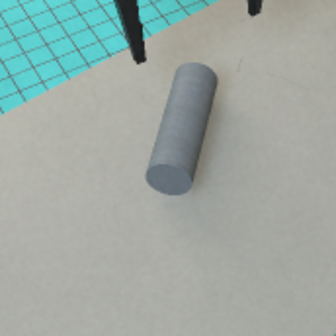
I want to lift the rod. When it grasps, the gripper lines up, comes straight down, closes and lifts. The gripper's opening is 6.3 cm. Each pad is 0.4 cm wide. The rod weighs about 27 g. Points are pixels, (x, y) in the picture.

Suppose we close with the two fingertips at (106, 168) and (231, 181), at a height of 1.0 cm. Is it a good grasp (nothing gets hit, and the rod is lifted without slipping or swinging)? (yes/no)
yes
